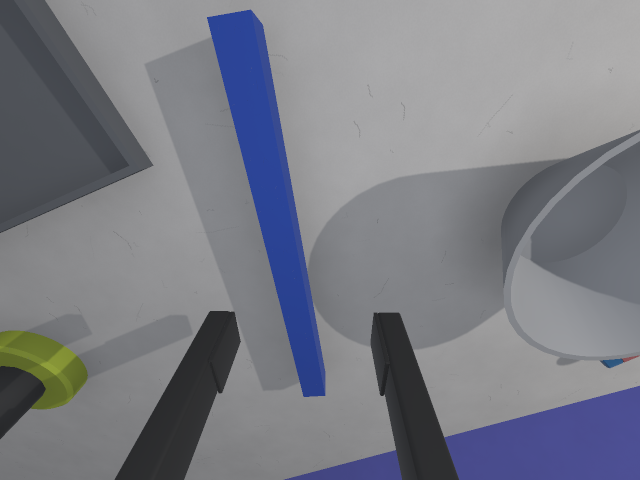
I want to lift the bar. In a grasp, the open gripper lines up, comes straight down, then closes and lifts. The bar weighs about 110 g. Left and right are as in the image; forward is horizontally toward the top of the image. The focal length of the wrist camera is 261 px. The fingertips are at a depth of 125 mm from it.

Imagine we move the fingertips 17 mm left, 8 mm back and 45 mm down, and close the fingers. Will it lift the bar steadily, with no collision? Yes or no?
No

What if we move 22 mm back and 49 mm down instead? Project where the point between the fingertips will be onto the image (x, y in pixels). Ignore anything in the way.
[310, 297]

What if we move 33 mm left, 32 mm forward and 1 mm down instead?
[226, 269]

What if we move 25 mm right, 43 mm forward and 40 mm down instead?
[353, 212]

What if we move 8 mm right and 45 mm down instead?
[322, 273]
